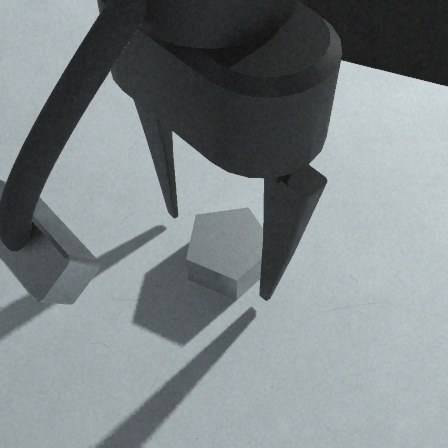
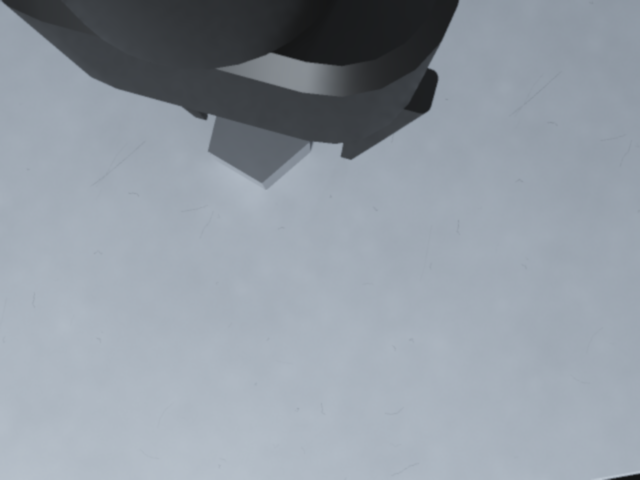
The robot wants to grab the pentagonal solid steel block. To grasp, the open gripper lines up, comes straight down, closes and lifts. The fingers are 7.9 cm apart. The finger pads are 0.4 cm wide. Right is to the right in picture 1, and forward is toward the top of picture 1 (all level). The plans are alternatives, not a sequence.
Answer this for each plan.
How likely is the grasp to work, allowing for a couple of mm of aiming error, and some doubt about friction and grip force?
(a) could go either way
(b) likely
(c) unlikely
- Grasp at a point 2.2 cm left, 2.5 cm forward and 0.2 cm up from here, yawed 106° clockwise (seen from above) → c
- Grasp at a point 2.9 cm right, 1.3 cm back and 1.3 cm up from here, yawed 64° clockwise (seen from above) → c
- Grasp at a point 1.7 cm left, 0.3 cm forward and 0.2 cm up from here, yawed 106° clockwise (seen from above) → c
